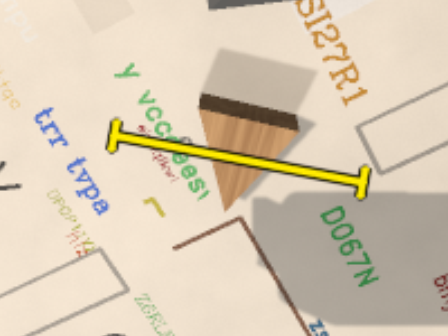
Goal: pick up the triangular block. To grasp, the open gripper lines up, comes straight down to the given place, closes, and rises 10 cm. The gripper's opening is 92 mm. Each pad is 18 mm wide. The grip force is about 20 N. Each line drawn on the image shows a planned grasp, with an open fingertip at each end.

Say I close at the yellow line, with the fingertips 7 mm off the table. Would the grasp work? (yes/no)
yes
